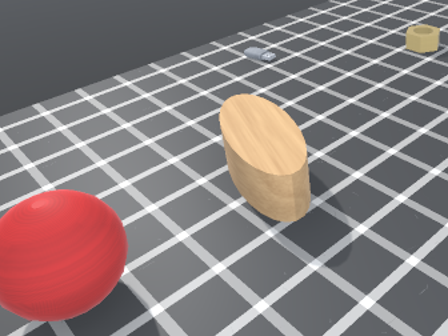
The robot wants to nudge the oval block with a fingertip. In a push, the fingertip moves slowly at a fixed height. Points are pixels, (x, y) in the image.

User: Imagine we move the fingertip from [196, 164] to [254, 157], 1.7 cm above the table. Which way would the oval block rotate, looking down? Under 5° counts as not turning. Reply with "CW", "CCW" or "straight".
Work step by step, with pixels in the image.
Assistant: In the image, it goes mostly right.
The center of mass is at [263, 151].
The push's line passes through the center of mass.
Pushing right, through the center of mass, slides it with almost no turn.
Answer: straight
